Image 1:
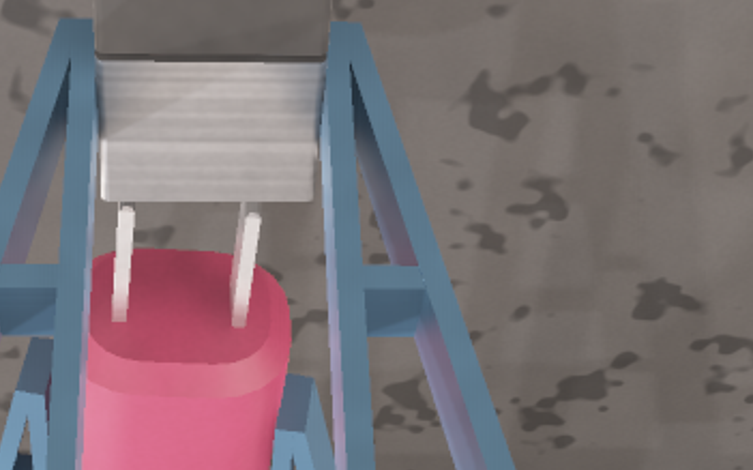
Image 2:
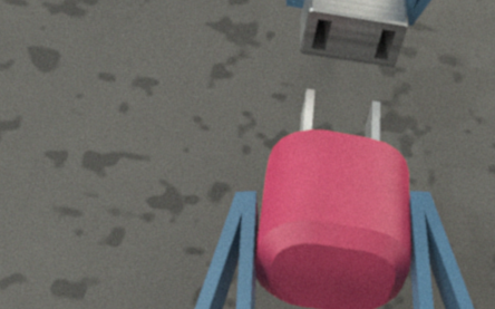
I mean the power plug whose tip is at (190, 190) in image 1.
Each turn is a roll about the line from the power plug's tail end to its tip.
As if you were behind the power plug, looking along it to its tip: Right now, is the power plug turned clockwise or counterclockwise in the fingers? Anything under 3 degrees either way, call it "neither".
clockwise
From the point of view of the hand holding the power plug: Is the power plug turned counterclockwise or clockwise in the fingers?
clockwise
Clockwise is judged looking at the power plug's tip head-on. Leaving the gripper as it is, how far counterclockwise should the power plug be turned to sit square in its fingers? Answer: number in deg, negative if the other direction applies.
-10
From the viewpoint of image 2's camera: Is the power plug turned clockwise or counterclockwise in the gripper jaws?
clockwise
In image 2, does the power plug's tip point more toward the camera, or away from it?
away
